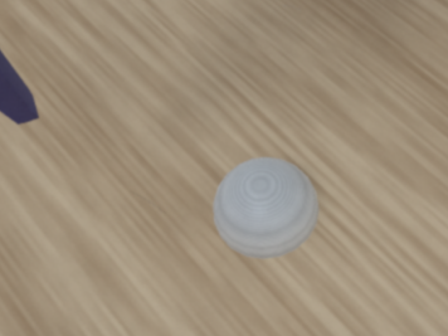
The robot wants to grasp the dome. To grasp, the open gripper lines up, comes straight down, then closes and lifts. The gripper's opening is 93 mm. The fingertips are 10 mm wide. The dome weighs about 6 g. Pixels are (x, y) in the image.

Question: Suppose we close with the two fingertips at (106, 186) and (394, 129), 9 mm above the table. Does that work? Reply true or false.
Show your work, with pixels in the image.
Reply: Way in: clear.
The fingers overlap it by 4 mm from their tips.
They meet a corner or a slope.
That's too steep for friction to hold.
Answer: false
